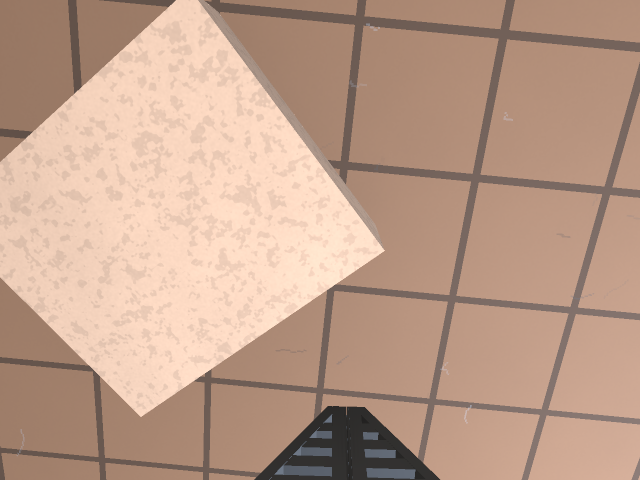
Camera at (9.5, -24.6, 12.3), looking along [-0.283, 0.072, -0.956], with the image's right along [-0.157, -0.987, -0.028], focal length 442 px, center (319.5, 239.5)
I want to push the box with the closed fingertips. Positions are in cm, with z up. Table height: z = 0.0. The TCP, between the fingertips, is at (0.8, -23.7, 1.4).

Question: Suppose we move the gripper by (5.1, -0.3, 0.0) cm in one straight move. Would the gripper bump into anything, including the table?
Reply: Yes.
